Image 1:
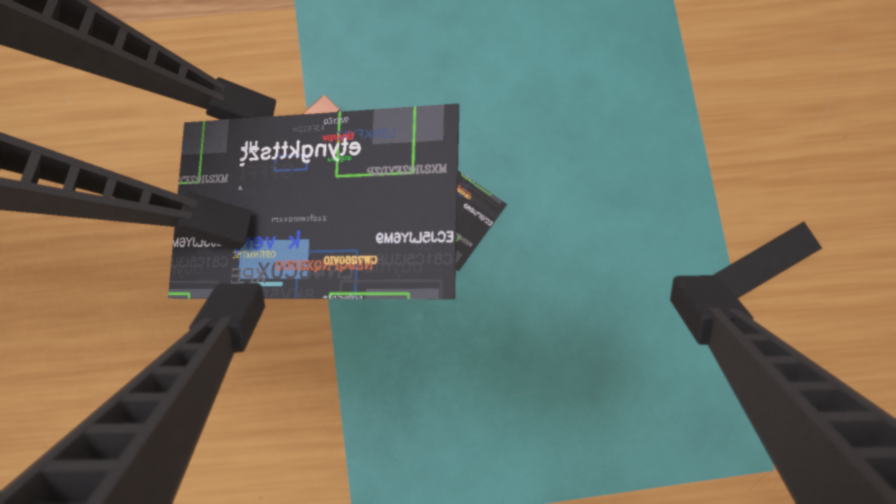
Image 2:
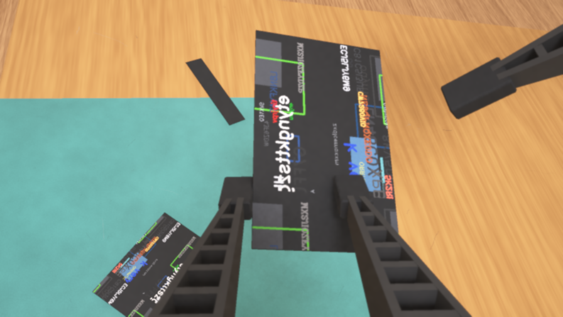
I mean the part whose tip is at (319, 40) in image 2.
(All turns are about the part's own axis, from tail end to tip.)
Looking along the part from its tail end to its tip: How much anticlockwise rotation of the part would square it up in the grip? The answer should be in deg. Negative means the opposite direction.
15
